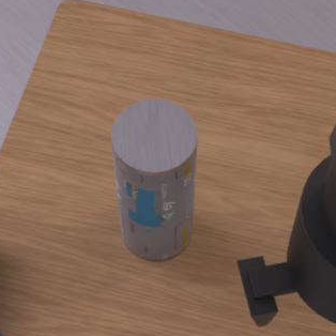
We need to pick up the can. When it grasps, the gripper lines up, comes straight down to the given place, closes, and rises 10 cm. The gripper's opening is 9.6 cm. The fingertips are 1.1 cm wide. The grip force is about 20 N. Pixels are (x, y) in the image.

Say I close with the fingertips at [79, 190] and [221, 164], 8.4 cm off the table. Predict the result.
It's held firmly, and lifts cleanly.
